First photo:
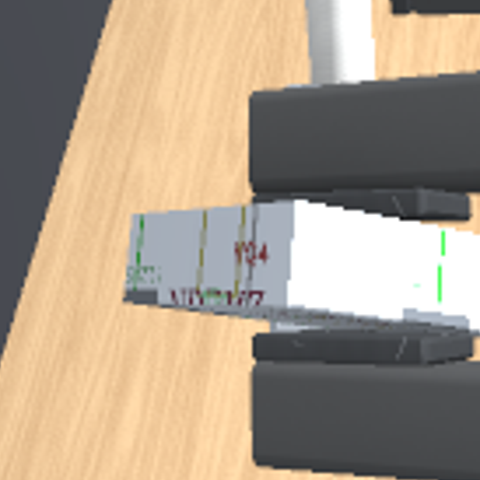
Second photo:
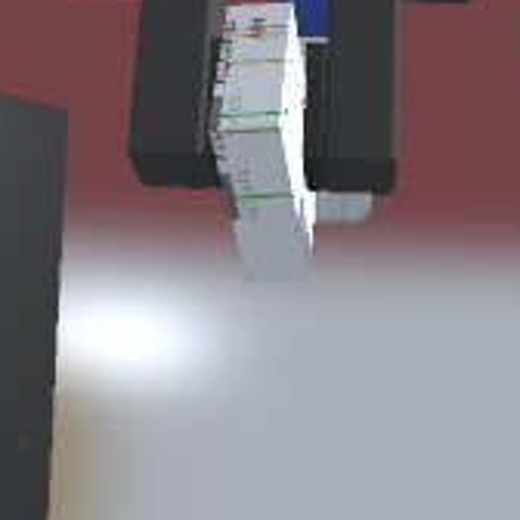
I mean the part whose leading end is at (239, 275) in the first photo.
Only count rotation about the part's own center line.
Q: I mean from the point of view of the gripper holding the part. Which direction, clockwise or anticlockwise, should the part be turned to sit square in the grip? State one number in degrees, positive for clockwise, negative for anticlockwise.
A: -7
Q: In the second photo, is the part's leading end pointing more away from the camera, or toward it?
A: Toward
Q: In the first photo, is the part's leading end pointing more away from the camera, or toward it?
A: Away
